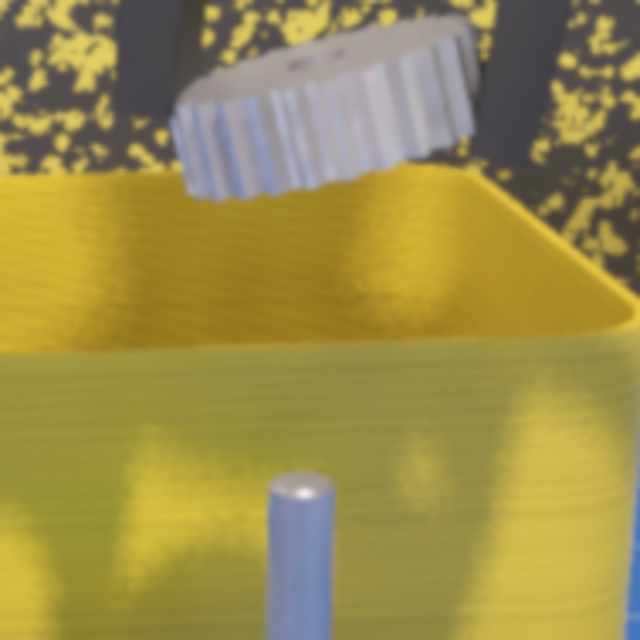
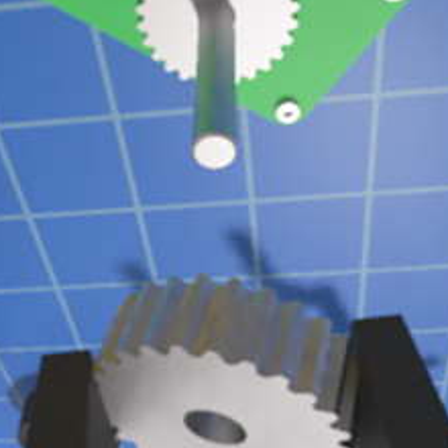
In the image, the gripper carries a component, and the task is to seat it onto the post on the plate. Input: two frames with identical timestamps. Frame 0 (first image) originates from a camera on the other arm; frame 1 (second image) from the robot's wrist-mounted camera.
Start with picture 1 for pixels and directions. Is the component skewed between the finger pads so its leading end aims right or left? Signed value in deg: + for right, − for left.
21
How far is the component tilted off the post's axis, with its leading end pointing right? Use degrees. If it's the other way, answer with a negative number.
15
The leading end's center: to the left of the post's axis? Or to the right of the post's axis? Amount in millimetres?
right, 2.9 mm
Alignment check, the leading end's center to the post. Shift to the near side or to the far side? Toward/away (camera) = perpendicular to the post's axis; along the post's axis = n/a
far side
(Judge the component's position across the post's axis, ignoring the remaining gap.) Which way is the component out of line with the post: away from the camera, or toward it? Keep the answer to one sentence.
It is out of line toward the camera.
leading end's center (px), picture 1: [337, 151]
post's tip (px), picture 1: [302, 481]
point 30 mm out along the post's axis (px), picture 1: [309, 251]
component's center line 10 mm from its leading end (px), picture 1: [319, 70]
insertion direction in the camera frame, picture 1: [0.03, 0.94, 0.34]
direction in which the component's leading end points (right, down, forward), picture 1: [0.28, 0.92, 0.27]
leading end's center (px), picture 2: [235, 358]
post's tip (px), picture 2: [214, 152]
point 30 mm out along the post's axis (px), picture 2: [212, 277]
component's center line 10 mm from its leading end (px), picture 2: [217, 419]
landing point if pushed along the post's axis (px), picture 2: [233, 164]
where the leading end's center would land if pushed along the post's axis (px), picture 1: [325, 490]
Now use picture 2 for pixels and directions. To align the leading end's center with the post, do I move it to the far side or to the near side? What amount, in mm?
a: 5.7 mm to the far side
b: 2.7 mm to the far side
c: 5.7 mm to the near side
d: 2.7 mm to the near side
d
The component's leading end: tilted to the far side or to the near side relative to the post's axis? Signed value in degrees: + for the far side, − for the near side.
-2
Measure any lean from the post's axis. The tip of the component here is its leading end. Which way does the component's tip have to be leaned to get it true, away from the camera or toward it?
Away
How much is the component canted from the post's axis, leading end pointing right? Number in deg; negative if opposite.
14
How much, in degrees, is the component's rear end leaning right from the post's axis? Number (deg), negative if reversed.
-14
